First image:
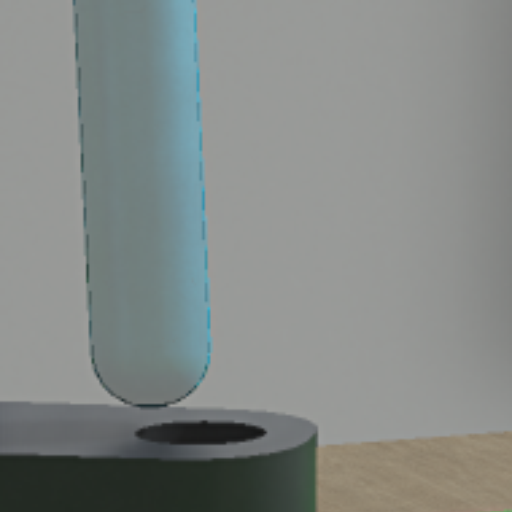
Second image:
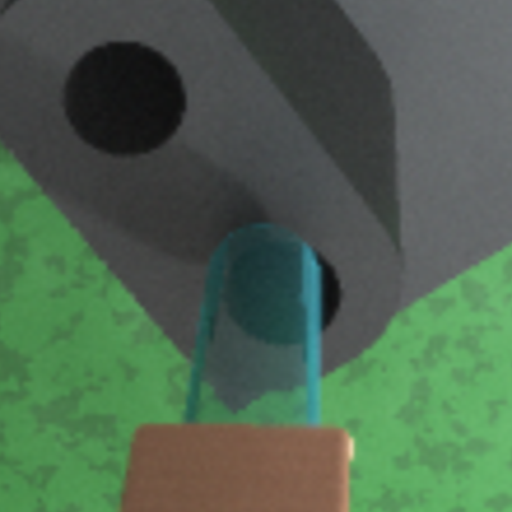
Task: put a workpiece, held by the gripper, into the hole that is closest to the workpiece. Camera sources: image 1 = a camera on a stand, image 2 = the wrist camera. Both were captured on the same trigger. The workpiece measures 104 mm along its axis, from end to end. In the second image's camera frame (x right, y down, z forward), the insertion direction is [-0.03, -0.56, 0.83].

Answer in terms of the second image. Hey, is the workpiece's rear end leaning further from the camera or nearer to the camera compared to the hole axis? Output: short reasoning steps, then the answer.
Leading end at [264, 260]
30 mm back along its center line: [256, 364]
If it were straight, that would be at [252, 389]
The difference has a component of 24.5 px nearer to the camera
At about 8.47 px/mm, that's 24.5 / 8.47 = 2.9 mm
Its rear end leans asin(2.9 / 30) = 6° that way, so its leading end points further from the camera
Answer: Nearer
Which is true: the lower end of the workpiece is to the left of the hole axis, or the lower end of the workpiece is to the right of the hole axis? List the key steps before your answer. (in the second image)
Leading end at [264, 260], hole at [282, 293]
Gap along the axis ≈ 2.4 mm
Pushed straight in, it lands at [265, 251]
Its miss has a component of 20.2 px to the left
Scale that way ≈ 8.42 px/mm
Offset = 20.2 / 8.42 = 2.4 mm
Answer: Left
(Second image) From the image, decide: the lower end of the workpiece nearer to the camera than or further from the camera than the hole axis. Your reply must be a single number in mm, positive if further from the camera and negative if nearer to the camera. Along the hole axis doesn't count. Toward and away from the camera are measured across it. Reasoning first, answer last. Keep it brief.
The second image: leading end at [264, 260], hole at [282, 293]
The first image: leading end at [153, 407], hole at [201, 432]
Let g be the gap along the axis, d the offset away from the second image's camera, and s the offset to the right in the second image
s ≈ -2.4 mm
In the second image it looks -3.7 mm out along the axis: 0.46 g + 0.89 d + 0.01 s = -3.7
In the first image it looks 2.9 mm out along the axis: 0.98 g - 0.15 d + 0.11 s = 2.9
Solving: g = 2.4 mm, d = -5.4 mm
Answer: -5.4
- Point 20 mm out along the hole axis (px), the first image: [202, 255]
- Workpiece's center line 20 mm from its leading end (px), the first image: [145, 229]
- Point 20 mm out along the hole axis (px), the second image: [275, 376]
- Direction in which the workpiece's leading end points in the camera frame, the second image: [-0.05, -0.48, 0.88]
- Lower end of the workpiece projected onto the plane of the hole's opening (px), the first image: [153, 428]
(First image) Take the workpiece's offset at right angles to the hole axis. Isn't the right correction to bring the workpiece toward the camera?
Yes
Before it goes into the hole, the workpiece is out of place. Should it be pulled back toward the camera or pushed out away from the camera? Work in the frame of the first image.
Pulled back
